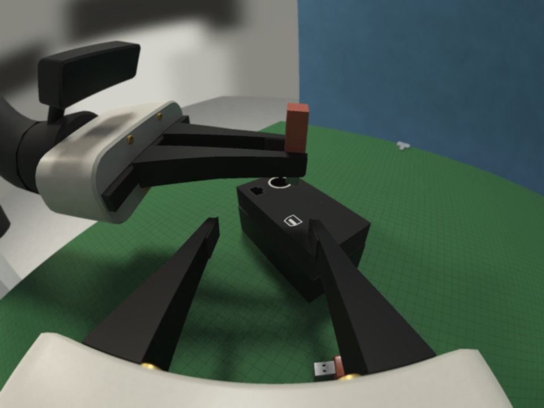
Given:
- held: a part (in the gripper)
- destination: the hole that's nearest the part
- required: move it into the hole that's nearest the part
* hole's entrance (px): (292, 220)
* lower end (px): (292, 180)
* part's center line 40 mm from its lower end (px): (297, 115)
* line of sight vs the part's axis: 55 deg
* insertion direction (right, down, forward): [0.04, 0.82, 0.57]
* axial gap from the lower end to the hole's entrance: 30.7 mm
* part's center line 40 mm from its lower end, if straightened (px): (292, 113)
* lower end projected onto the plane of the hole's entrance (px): (291, 221)
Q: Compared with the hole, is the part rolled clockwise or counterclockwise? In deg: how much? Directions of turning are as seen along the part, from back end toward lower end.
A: Unclear from this view: probably between 60 deg clockwise and 29 deg clockwise. I'd look again from closer, or from another side.
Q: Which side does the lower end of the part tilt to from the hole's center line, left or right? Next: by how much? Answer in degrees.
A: left, 4 deg
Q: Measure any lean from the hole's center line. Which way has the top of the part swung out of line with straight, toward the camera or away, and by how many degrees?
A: Toward the camera, 5°
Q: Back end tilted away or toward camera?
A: toward
